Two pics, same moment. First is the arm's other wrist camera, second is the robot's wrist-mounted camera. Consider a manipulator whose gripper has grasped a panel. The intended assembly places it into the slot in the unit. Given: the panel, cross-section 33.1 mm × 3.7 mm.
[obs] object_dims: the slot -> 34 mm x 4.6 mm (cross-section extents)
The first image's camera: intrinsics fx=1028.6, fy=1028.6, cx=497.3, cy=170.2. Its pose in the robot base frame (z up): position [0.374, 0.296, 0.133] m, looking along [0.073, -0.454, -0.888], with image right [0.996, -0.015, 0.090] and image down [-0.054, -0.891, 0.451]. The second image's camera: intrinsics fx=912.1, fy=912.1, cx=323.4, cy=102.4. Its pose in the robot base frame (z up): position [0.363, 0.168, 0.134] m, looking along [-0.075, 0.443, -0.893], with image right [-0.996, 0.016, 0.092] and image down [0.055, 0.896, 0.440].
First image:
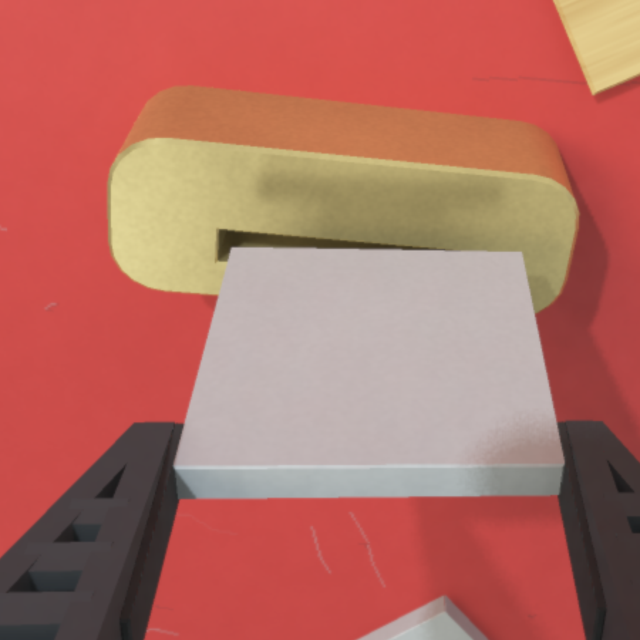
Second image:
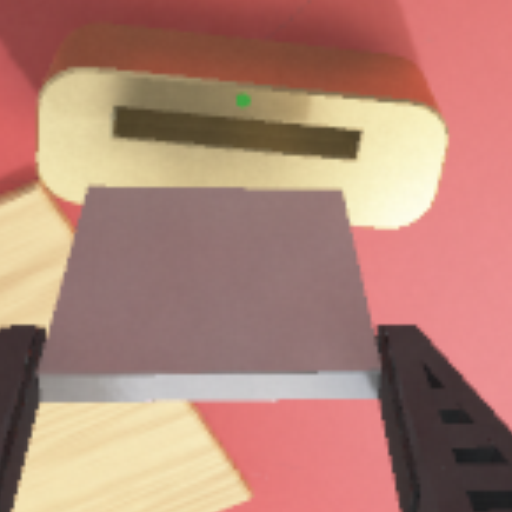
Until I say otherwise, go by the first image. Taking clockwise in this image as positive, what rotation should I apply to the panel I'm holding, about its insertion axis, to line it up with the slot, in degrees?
+5°

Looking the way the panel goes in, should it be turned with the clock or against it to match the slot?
With it

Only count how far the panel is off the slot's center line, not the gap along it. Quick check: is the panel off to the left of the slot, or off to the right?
It's off to the right.

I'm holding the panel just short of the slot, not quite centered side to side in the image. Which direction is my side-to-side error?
Rightward.

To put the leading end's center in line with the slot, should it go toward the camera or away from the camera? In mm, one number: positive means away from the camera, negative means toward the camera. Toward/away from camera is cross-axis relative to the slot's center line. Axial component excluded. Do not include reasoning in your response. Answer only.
5.1

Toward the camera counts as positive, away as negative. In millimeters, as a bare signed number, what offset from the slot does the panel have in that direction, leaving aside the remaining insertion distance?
5.1
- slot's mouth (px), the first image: [356, 258]
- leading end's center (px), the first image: [378, 262]
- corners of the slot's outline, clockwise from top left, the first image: [218, 230], [492, 254], [487, 284], [217, 262]
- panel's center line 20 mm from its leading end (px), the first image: [375, 371]
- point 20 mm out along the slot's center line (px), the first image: [350, 355]
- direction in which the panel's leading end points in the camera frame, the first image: [-0.09, -0.46, 0.88]
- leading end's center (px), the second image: [216, 199]
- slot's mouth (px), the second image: [238, 134]
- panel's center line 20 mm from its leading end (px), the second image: [214, 292]
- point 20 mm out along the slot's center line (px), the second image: [239, 213]
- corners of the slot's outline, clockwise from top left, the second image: [114, 107], [361, 131], [355, 159], [112, 137]
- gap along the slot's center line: 8.9 mm
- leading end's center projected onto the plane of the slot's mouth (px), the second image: [217, 165]
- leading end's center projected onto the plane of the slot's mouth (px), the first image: [379, 224]

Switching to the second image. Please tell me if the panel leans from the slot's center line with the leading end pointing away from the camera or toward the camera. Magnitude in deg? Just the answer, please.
away, 1°
